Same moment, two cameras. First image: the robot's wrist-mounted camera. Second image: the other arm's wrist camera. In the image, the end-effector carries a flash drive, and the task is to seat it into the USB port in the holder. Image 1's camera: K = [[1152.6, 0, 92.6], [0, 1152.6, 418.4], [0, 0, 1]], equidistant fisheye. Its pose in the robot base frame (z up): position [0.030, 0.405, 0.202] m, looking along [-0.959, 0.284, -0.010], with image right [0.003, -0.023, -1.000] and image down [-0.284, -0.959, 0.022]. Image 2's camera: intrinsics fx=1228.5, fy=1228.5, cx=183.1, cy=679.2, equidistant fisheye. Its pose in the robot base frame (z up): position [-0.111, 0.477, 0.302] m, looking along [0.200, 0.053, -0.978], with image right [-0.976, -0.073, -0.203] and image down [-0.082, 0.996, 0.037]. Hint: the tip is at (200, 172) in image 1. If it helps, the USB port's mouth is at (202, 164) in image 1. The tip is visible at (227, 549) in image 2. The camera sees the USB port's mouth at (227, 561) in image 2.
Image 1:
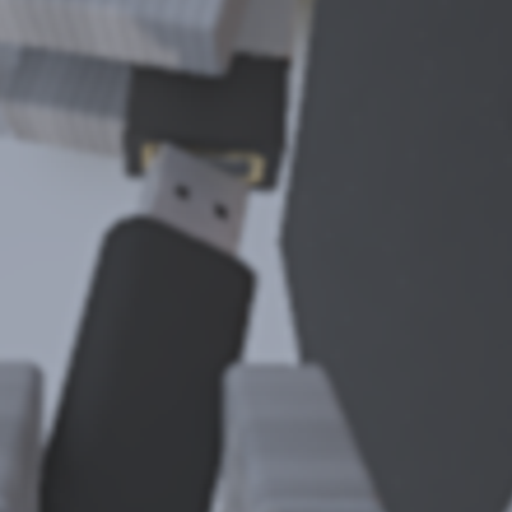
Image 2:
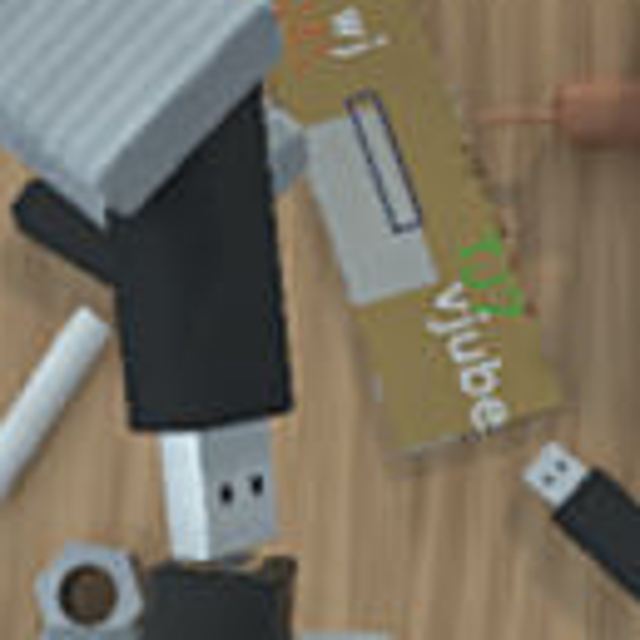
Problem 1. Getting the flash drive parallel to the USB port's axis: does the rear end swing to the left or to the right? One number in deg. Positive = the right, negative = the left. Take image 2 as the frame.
+9
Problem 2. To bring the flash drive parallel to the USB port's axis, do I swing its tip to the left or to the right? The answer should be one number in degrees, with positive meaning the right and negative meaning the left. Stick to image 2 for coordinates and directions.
-9
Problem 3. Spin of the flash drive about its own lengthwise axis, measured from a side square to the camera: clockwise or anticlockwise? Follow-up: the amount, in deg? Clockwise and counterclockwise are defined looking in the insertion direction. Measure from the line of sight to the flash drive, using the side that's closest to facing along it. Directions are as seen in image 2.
Clockwise, 35°
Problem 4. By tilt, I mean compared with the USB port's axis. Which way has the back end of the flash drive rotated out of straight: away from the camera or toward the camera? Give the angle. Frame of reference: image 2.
Toward the camera, 5°
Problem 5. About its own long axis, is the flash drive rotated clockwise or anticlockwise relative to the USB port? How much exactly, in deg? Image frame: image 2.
Clockwise, 25°
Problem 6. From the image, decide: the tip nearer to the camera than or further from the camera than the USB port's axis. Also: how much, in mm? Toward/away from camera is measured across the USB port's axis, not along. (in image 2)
0.0 mm
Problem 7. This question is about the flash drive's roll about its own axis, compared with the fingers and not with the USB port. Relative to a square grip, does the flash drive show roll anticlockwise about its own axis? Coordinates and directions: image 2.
No
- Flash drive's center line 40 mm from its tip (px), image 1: (129, 479)
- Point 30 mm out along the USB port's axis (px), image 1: (177, 401)
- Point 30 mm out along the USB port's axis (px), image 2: (243, 246)
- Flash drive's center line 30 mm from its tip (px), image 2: (195, 232)
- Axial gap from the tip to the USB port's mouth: 1.2 mm
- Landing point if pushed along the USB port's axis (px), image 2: (227, 561)
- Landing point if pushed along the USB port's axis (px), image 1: (201, 164)
